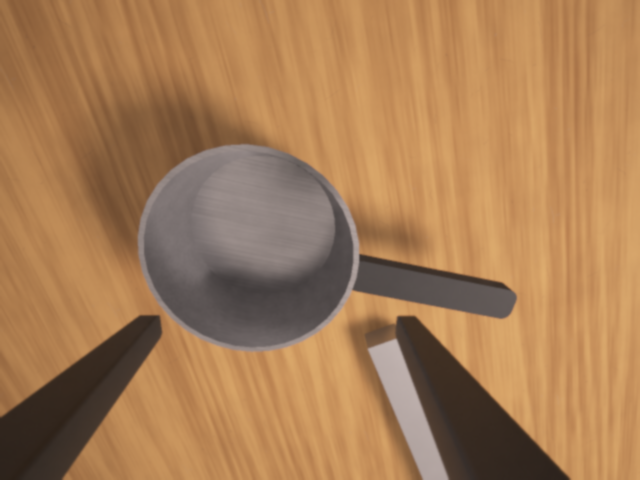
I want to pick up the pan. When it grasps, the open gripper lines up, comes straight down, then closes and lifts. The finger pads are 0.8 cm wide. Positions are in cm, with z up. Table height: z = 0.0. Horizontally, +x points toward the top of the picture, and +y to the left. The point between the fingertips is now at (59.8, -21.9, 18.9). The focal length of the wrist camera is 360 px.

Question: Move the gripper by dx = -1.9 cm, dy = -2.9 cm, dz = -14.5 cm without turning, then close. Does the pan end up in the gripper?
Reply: Yes

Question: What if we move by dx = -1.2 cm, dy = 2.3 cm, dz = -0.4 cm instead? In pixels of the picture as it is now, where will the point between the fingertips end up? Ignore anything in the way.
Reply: (211, 352)

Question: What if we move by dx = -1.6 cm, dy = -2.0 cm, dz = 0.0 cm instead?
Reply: (343, 370)

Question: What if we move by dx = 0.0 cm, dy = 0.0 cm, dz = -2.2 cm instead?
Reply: (285, 292)

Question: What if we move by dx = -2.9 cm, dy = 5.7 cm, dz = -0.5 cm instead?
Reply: (113, 394)

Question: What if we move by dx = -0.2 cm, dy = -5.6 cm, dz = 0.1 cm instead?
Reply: (466, 331)

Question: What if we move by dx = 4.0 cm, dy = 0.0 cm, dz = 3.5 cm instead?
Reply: (252, 228)

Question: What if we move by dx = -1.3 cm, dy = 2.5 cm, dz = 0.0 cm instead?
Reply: (200, 363)
